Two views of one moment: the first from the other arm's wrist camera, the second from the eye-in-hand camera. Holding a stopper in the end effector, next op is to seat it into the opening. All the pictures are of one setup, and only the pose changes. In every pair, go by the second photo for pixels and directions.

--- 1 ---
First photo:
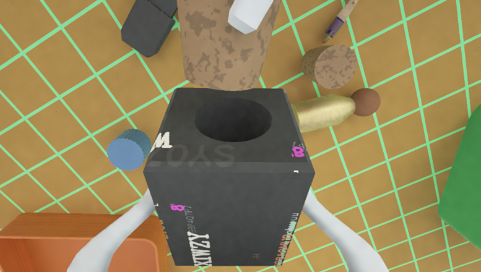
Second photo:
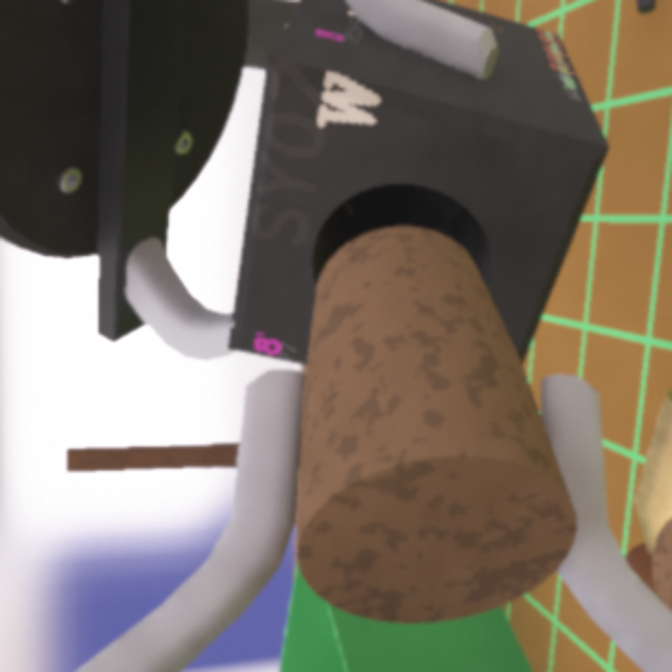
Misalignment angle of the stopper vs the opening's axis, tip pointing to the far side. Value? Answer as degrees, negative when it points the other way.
-7

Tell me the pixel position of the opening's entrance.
(402,269)

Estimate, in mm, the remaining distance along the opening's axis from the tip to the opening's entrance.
15 mm

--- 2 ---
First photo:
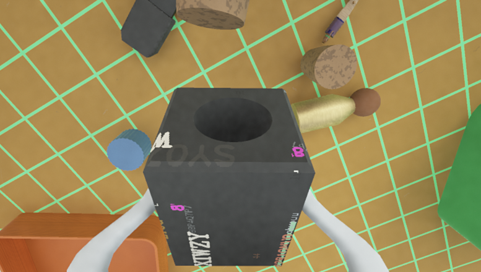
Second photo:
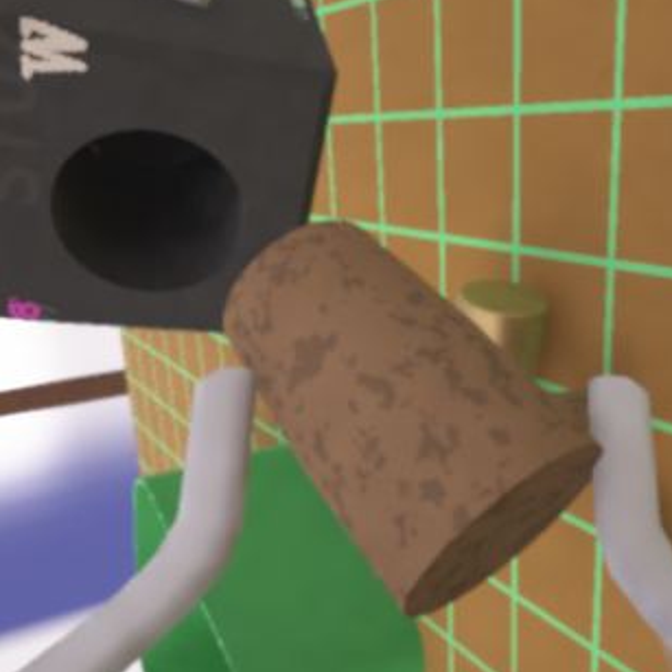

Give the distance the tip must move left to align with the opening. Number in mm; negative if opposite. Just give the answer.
20

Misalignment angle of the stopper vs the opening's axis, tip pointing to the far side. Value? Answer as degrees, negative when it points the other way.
-12

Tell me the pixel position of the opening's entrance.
(151,216)

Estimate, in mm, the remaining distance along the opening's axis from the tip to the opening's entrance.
27 mm

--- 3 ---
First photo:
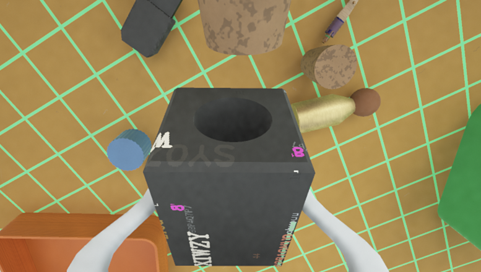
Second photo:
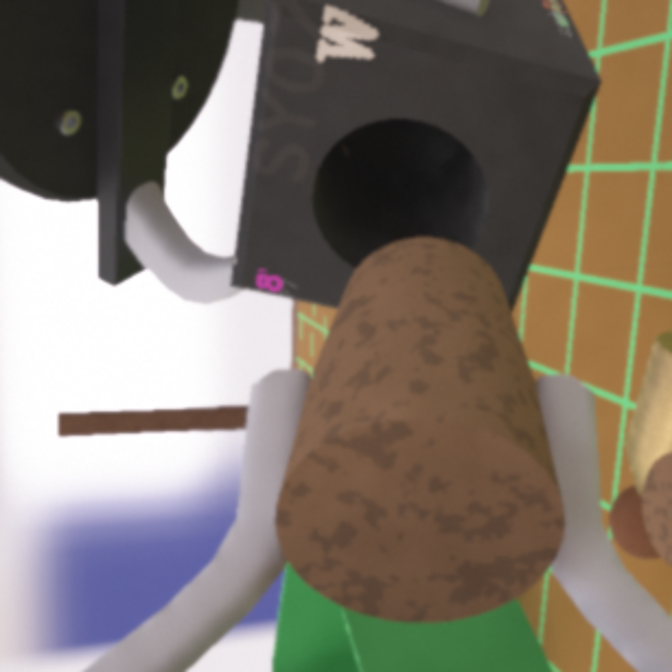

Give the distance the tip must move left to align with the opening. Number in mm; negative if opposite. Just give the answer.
4

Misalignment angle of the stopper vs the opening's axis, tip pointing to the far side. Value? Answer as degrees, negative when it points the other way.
2

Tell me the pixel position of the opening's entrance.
(400,204)

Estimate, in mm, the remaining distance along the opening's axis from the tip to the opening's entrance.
25 mm

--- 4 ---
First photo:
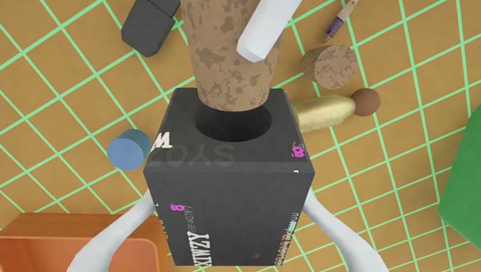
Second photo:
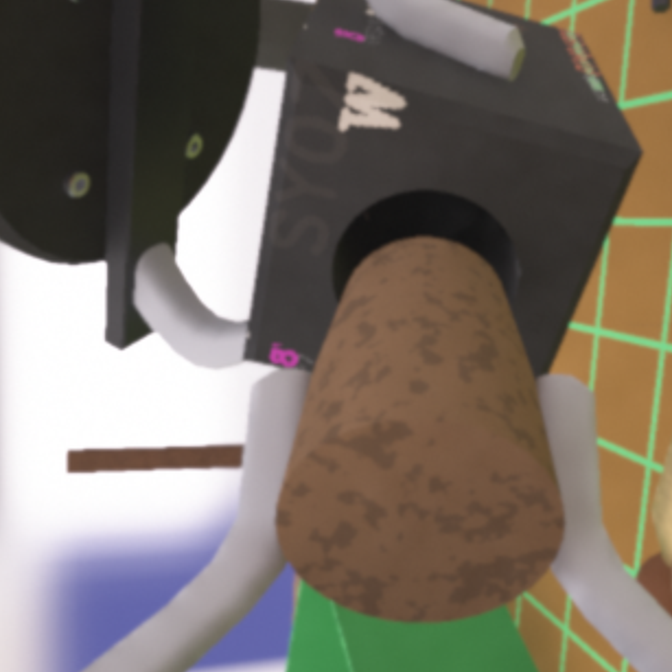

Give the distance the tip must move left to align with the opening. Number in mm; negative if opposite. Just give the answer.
0

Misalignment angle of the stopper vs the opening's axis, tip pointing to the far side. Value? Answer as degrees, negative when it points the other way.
0

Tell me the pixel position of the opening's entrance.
(425,278)

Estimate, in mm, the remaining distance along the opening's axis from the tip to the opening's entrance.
10 mm

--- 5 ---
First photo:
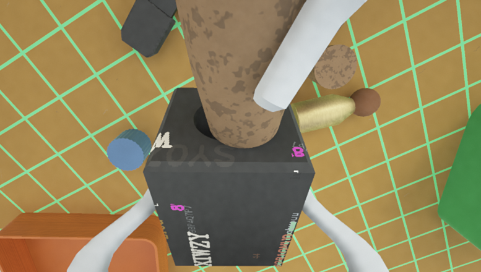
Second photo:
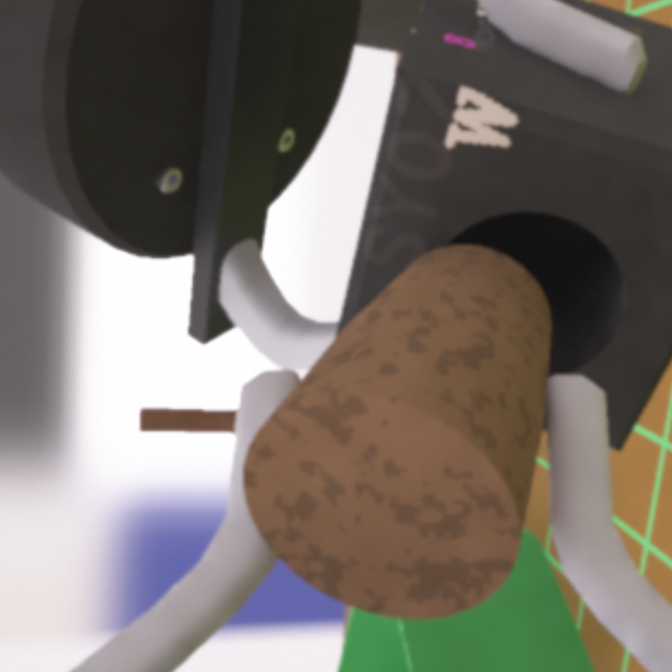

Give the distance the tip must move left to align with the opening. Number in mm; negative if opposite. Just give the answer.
-7

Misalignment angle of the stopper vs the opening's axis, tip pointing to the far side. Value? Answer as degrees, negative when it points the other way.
5

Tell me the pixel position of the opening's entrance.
(524,302)

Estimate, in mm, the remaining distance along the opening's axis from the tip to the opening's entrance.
3 mm

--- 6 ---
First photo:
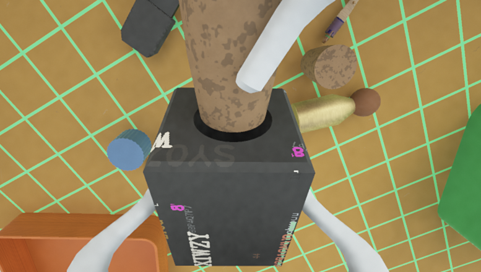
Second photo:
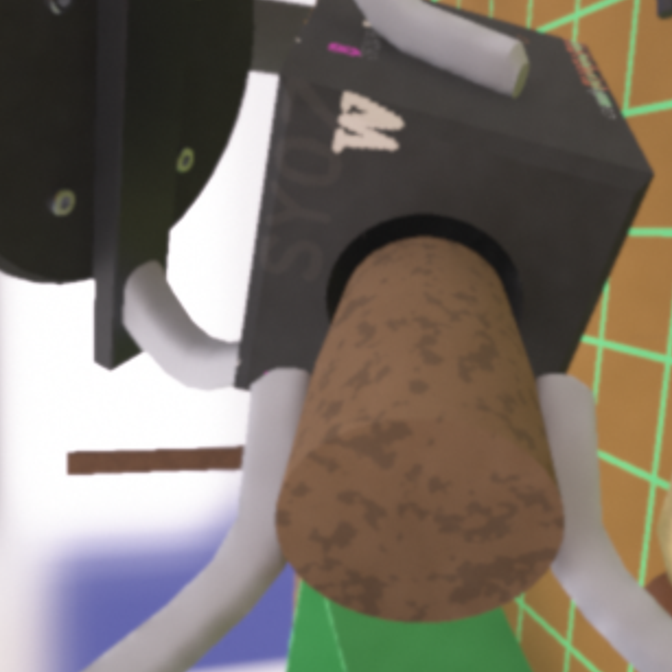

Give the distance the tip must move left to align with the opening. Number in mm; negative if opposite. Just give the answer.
0

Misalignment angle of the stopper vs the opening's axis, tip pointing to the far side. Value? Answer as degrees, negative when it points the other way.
0

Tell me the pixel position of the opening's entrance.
(424,305)

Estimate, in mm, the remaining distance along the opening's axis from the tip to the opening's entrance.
2 mm
